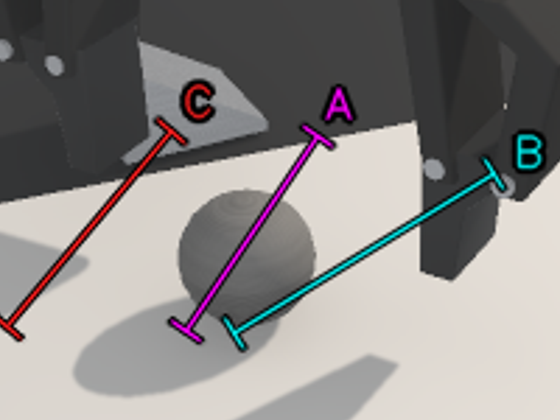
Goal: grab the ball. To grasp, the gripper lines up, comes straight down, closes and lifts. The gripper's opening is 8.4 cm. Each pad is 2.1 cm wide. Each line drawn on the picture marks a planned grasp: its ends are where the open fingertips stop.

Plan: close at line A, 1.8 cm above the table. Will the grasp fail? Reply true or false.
false
